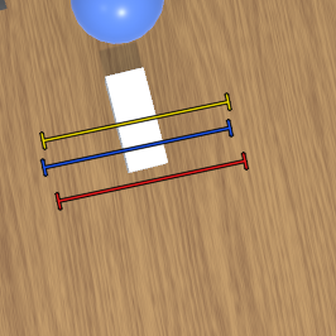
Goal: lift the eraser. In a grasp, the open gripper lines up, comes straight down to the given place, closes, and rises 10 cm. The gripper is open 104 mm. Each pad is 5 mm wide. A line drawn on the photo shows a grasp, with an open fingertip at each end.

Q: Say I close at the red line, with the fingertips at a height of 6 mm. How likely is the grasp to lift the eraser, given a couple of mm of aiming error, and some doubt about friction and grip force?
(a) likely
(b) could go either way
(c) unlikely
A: c
